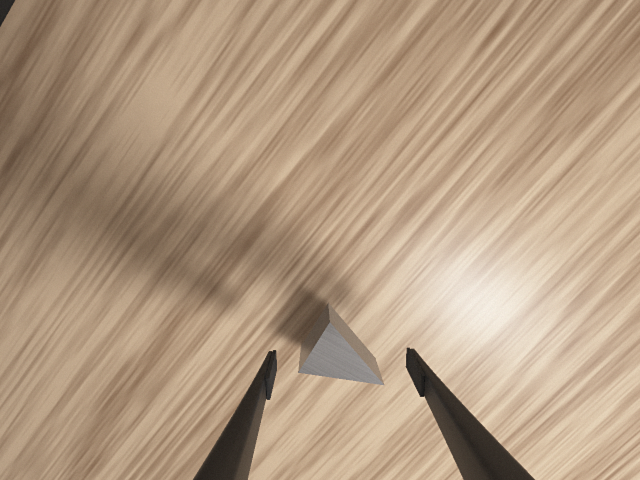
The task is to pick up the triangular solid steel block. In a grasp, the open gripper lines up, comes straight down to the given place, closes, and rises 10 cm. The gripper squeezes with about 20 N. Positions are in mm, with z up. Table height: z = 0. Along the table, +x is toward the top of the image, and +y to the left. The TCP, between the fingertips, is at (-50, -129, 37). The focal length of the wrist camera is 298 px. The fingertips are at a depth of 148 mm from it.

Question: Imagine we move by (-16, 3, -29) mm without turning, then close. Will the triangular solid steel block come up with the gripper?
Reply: Yes.

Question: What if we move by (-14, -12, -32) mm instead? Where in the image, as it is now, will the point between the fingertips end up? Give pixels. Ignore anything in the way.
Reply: (356, 349)

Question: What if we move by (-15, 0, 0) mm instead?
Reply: (341, 384)

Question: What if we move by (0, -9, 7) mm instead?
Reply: (361, 367)

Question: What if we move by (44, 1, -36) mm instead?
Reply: (336, 255)
